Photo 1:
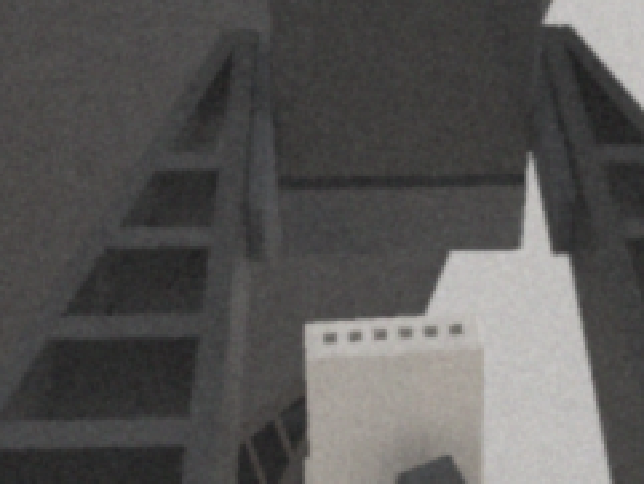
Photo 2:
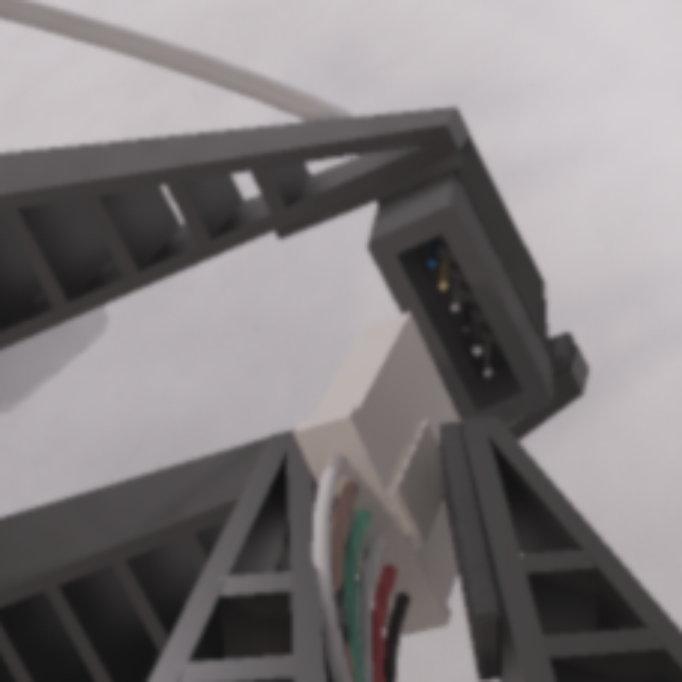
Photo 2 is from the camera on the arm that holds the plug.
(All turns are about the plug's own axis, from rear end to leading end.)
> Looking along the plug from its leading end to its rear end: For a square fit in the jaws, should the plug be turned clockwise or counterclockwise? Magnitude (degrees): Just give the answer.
22° counterclockwise
